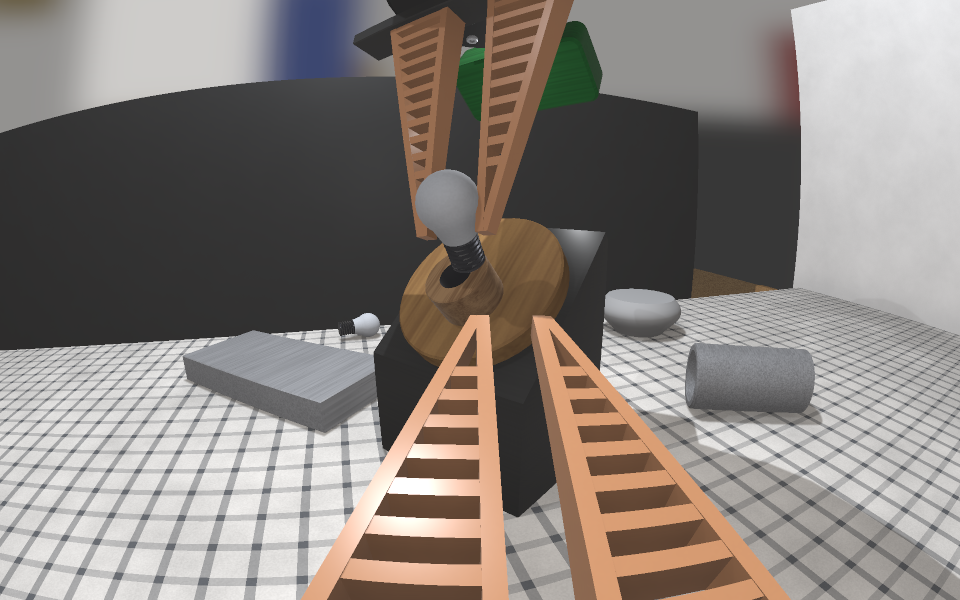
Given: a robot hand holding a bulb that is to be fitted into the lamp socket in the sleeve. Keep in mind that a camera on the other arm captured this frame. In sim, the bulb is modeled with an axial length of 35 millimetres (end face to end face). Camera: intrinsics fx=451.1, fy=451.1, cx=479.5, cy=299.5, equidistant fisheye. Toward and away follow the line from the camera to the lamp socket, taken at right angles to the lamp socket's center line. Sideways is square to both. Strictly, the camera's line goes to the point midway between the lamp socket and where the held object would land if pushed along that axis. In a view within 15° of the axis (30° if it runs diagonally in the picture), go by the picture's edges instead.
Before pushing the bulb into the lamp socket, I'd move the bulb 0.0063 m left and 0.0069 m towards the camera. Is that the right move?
No. That move goes the wrong way. Swing the bulb's tail end 11 degrees left, pivoting on its leading end. Move the bulb 0.0063 m left and 0.0069 m away from the camera. Then slide it straight in.
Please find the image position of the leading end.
(468, 262)
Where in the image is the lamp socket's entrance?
(455, 274)
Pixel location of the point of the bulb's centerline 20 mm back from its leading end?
(452, 214)
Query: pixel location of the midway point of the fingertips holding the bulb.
(454, 235)
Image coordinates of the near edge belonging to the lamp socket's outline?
(461, 283)
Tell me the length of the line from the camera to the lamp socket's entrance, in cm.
16.2 cm
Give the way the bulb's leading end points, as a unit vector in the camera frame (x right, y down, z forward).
[0.24, 0.69, 0.69]
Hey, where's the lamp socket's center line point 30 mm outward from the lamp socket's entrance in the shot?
(412, 214)
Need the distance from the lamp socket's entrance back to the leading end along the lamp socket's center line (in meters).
0.0064
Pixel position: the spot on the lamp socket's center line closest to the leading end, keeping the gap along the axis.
(446, 262)
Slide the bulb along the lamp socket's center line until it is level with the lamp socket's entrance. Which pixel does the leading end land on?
(476, 274)
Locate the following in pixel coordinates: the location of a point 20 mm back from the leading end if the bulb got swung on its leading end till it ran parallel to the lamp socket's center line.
(440, 220)
